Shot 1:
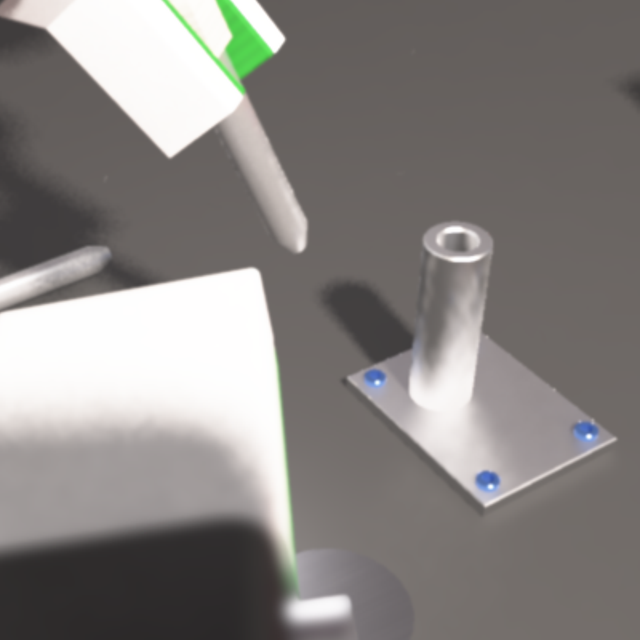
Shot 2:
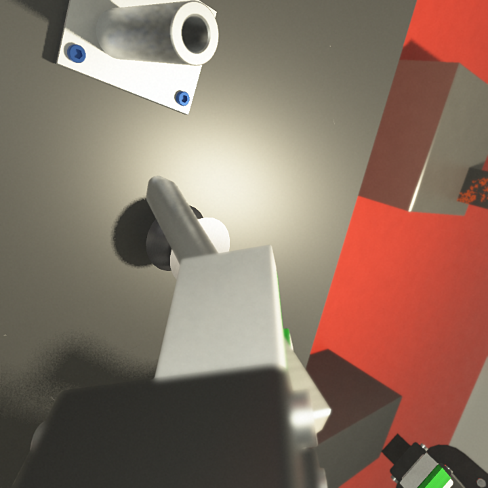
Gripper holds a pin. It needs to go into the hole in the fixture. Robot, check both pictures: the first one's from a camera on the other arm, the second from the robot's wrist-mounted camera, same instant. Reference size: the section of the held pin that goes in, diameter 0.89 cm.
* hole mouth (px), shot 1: [458, 239]
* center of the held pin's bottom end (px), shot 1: [296, 246]
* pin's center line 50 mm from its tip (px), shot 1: [209, 71]
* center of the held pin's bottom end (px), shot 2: [156, 182]
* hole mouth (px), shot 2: [196, 34]
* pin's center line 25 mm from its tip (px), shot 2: [189, 241]
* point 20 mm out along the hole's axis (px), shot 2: [242, 34]
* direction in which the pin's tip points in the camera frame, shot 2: [-0.44, -0.65, 0.62]
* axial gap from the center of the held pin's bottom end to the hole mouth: 10.7 mm
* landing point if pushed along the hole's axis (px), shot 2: [137, 174]
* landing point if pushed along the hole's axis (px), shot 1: [296, 283]
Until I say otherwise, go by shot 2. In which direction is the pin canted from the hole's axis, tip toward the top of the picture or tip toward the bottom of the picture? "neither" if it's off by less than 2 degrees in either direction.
up
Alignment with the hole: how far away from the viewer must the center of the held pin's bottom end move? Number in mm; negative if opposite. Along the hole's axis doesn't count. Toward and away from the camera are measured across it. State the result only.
12.7
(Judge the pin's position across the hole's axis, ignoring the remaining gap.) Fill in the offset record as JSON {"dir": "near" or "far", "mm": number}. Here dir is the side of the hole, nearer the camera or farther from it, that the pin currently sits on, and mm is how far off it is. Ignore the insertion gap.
{"dir": "near", "mm": 12.7}
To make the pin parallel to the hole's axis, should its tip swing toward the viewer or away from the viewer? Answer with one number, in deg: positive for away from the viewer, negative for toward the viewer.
-8
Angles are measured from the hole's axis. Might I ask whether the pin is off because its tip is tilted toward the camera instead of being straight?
No
